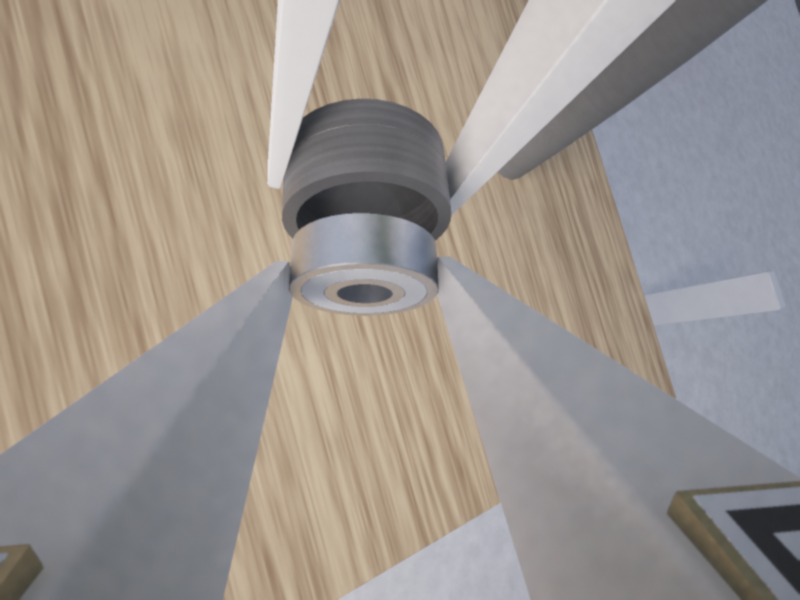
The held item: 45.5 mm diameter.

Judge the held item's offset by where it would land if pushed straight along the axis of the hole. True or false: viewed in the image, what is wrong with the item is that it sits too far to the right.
False
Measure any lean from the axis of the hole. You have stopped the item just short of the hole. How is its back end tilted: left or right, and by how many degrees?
Left, 2°
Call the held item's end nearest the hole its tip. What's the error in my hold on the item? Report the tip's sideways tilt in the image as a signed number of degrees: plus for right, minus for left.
2°
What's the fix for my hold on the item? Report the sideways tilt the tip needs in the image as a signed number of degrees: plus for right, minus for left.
-2°
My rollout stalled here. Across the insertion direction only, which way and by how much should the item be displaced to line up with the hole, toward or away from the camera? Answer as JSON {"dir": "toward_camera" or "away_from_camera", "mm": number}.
{"dir": "away_from_camera", "mm": 1.2}
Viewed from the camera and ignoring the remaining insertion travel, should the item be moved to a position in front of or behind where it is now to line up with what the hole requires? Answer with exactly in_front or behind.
behind
